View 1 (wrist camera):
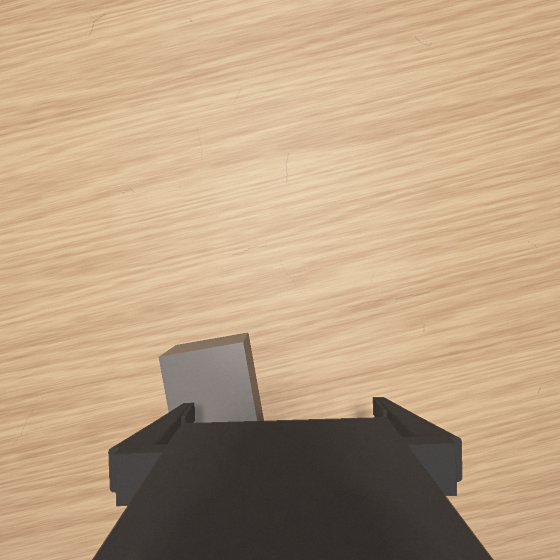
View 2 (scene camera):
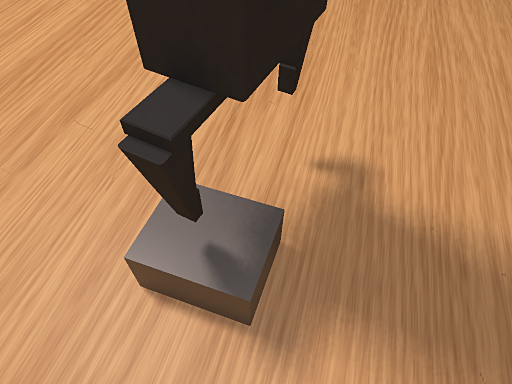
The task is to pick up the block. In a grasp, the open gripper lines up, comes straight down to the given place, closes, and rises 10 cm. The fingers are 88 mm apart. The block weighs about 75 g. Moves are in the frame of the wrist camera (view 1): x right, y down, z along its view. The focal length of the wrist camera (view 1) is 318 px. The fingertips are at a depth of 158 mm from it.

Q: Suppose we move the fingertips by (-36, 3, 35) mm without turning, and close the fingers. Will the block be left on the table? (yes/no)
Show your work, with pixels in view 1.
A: Open fingertips: (151, 392) and (296, 388)
Their height above the table: 15 mm
Way in: clear.
The fingers overlap it by 15 mm from their tips.
Width at the pads: 48 mm
Once gripped, the pads press on it about 5° from head-on.
Weight: about 75 g
Center of mass: (215, 390), 0 mm horizontally from the middle of where it's gripped
The pads can hold that.
Answer: no
